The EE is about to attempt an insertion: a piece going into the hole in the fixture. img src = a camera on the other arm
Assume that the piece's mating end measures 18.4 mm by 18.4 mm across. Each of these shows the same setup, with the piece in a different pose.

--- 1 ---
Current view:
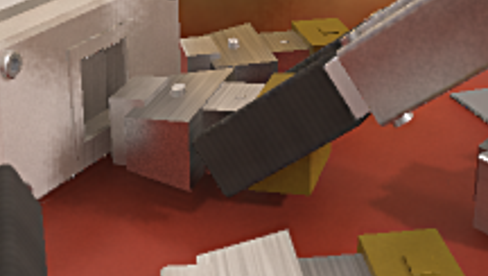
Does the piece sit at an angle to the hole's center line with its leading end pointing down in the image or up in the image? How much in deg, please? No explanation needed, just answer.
5° down
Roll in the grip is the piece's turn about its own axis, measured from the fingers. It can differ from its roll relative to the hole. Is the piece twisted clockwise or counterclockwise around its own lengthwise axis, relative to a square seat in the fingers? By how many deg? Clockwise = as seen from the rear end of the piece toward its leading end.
0°
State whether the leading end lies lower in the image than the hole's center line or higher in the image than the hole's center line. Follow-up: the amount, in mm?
7 mm lower
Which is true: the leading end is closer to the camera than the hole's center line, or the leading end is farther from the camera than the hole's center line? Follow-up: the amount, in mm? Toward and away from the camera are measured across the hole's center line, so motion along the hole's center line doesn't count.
4 mm farther
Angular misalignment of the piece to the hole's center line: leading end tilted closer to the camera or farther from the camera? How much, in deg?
10° closer
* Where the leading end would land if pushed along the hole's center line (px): (108, 116)

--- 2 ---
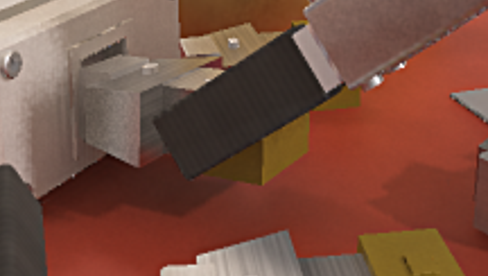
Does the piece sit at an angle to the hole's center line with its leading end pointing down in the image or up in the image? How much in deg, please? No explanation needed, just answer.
0°
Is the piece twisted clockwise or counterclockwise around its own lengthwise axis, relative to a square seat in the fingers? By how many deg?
0°
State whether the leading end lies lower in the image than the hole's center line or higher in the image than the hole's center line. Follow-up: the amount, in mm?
2 mm lower
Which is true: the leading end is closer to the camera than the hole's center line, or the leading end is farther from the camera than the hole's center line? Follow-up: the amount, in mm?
5 mm closer
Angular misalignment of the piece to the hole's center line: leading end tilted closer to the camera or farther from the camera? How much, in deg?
0°
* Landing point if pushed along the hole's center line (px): (94, 94)

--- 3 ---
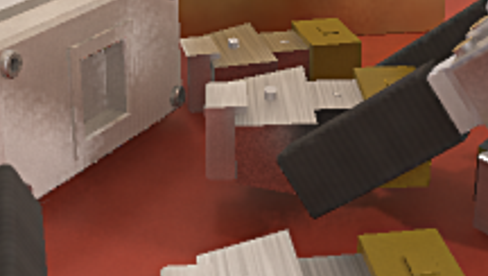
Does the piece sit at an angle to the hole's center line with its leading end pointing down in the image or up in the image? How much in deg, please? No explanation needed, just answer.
10° down
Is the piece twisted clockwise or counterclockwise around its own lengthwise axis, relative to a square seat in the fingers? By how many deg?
2° clockwise
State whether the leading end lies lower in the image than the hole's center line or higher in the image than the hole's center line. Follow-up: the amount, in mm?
6 mm lower
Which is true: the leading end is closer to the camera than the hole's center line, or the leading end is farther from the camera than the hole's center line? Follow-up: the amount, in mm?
4 mm closer
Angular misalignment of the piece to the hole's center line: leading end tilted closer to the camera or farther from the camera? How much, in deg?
25° closer
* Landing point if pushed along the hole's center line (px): (93, 110)
